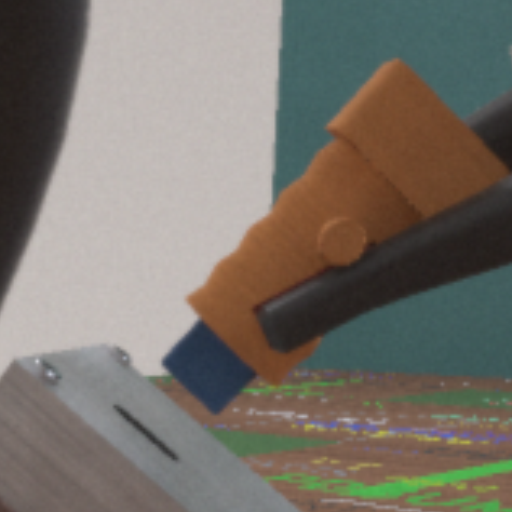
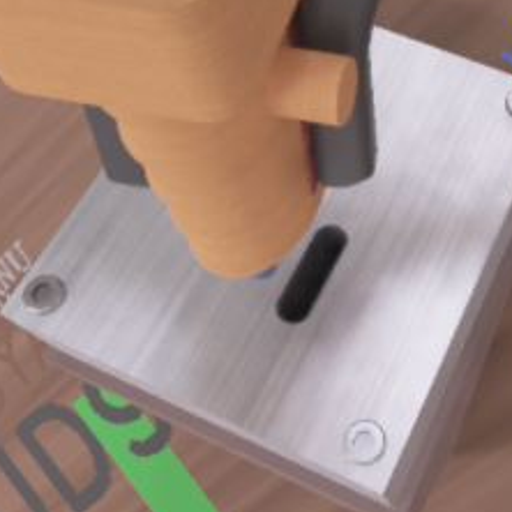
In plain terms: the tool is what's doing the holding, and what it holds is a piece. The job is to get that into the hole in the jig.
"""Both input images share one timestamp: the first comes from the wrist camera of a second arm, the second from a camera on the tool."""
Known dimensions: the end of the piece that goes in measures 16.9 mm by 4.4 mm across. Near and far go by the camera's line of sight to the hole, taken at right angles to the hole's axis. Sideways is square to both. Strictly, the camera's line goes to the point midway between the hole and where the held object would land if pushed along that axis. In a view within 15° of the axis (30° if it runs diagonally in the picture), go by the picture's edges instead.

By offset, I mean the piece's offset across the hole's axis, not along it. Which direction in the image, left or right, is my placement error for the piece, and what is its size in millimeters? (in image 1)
Right, 1.0 mm

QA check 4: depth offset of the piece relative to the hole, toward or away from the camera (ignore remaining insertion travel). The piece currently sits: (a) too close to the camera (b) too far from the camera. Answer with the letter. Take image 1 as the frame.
b

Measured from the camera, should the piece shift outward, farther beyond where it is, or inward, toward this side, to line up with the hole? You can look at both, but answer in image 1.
Inward

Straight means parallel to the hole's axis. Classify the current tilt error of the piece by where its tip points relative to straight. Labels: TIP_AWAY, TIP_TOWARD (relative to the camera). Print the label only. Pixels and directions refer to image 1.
TIP_TOWARD

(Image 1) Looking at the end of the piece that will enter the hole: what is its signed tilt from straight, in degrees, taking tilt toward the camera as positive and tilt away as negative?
1.7°

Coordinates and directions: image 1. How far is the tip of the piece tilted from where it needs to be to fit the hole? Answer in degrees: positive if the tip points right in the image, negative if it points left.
-4.3°

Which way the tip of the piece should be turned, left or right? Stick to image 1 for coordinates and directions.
It should be turned to the right.
